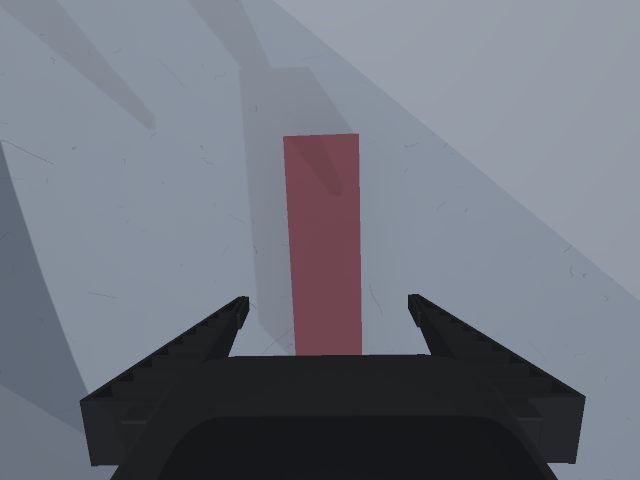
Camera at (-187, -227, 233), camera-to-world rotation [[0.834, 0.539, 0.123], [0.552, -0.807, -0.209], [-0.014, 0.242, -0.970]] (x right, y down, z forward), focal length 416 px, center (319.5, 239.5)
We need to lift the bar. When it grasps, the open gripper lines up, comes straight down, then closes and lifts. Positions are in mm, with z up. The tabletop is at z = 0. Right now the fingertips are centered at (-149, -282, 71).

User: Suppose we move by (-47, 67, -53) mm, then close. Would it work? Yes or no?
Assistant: No
